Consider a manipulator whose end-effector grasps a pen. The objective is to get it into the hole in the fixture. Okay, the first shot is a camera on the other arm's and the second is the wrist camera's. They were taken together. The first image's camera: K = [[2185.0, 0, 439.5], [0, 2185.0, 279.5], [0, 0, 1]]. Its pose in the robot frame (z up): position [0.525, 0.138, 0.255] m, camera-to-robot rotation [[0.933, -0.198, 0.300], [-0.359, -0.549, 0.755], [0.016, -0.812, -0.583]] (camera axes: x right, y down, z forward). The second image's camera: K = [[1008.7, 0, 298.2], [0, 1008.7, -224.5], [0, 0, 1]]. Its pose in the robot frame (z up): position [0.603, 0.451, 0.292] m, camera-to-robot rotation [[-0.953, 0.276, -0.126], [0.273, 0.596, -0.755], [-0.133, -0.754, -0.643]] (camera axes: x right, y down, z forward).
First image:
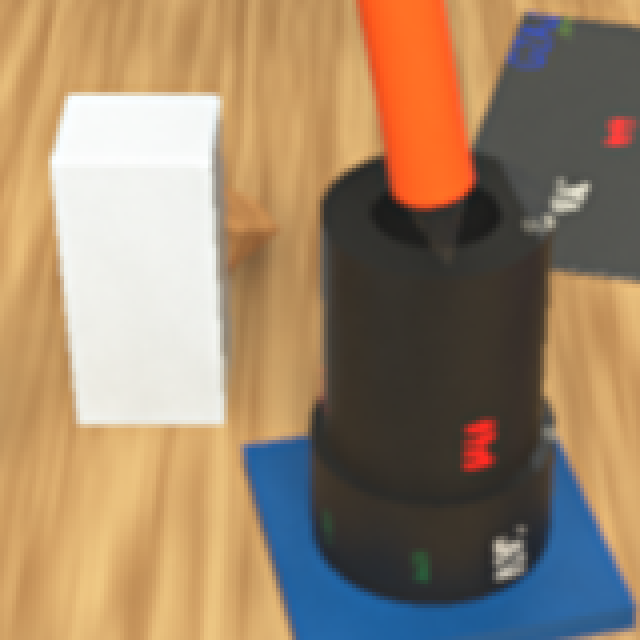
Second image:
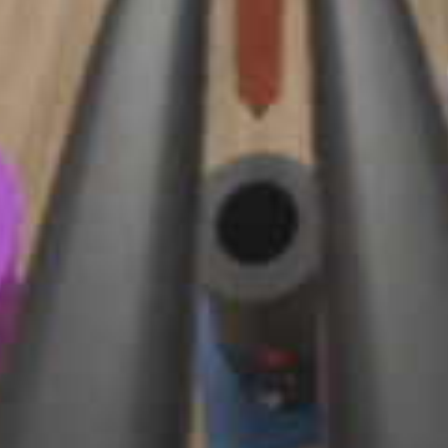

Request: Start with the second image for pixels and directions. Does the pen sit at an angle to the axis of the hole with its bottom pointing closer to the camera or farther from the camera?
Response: Farther
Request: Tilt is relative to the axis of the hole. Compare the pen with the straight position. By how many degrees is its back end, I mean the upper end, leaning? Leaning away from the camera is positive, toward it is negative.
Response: -3°
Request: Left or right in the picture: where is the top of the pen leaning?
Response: Right
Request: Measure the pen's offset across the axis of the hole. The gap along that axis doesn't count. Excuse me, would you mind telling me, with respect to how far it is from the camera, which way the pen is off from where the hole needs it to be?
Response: Too far from the camera
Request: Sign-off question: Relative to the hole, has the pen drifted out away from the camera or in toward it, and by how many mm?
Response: Out away from the camera, 17.9 mm
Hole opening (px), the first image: [436, 210]
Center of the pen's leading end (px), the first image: [446, 261]
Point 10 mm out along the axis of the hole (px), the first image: [437, 143]
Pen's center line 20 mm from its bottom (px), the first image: [421, 119]
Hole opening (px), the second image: [257, 221]
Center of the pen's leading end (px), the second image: [258, 118]
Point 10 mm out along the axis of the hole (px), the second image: [248, 196]
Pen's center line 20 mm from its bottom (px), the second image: [258, 63]
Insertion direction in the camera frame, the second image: [0.13, 0.75, 0.64]
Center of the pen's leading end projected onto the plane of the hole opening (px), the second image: [262, 132]
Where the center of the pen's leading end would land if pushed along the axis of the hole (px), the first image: [445, 298]
